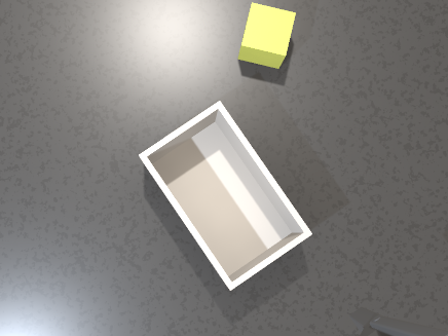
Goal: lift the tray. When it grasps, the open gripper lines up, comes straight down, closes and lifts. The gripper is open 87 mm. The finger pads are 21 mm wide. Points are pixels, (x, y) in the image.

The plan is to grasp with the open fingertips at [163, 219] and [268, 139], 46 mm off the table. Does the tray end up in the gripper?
No
